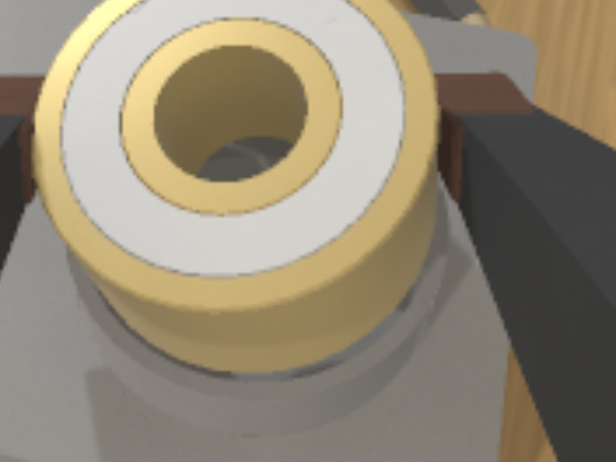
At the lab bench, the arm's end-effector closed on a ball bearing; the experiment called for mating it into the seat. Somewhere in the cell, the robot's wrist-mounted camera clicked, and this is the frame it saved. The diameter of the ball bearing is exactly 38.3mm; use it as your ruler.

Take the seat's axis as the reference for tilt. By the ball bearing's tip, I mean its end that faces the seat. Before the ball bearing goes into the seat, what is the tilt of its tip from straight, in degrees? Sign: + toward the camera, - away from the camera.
-6°
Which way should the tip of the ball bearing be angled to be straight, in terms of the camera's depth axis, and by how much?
Toward the camera, 6°
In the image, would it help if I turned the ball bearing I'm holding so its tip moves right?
No
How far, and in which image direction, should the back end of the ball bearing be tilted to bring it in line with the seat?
8° to the right
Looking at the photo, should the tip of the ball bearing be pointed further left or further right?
It should be pointed further left.
